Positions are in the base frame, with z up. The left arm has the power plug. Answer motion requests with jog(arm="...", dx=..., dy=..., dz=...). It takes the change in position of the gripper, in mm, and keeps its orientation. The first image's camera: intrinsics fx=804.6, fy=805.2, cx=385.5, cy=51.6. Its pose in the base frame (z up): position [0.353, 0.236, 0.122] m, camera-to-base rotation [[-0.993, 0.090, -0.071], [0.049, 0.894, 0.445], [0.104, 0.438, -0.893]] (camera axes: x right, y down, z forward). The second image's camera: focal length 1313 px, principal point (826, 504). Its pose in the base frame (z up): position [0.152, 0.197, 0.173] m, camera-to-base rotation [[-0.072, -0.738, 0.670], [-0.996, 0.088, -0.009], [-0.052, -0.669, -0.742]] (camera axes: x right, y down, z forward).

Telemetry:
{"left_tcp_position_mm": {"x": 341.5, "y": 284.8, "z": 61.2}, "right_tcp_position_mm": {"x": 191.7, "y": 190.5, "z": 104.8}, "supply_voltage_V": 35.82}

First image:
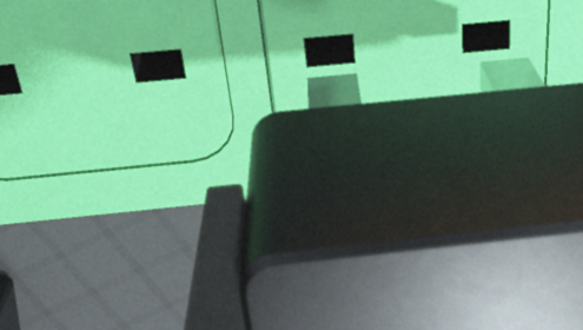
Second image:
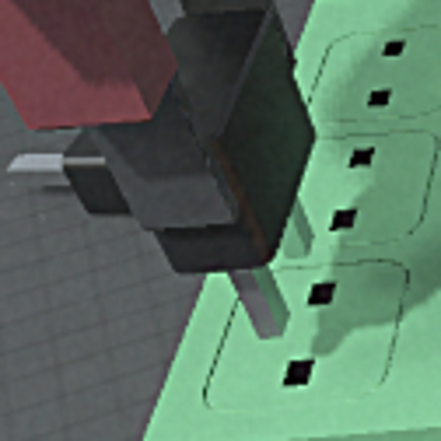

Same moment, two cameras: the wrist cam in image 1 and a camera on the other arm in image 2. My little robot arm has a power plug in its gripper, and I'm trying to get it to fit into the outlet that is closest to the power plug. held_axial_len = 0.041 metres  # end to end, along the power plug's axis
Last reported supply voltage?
35.82 V
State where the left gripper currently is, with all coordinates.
{"x": 341.5, "y": 284.8, "z": 61.2}
